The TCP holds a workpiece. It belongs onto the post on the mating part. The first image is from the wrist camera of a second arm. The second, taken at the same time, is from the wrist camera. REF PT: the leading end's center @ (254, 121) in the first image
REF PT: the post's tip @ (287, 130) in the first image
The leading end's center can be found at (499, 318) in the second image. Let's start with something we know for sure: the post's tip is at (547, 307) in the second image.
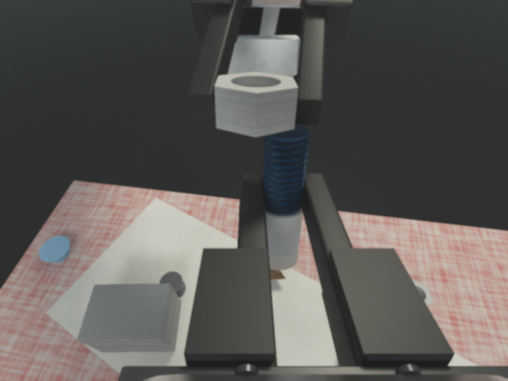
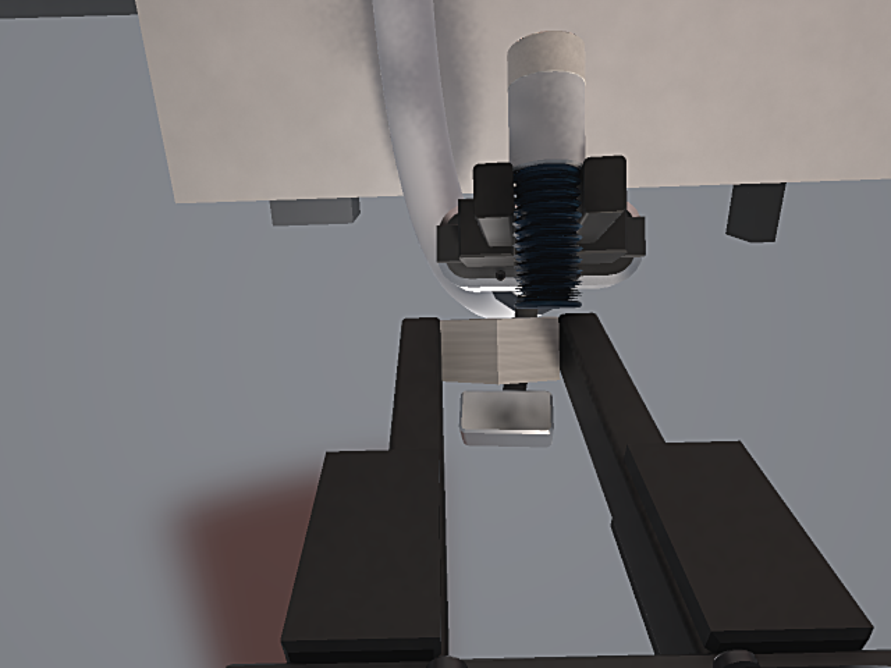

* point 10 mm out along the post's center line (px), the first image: (288, 107)
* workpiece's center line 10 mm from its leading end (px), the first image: (255, 98)
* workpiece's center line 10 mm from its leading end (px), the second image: (500, 353)
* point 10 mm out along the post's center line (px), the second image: (548, 342)
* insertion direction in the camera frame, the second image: [-0.01, -1.00, -0.01]
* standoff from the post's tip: 3.0 mm
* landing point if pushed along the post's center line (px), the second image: (499, 308)
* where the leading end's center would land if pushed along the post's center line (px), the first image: (254, 127)
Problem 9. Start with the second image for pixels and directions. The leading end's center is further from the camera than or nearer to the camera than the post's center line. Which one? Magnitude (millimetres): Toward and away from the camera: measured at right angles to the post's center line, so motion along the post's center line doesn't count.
3.4 mm nearer
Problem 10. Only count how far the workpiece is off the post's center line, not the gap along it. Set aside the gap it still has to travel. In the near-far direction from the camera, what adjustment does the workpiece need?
Move it farther from the camera.
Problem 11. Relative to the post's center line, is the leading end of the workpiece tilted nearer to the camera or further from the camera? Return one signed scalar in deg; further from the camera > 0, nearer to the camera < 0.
0
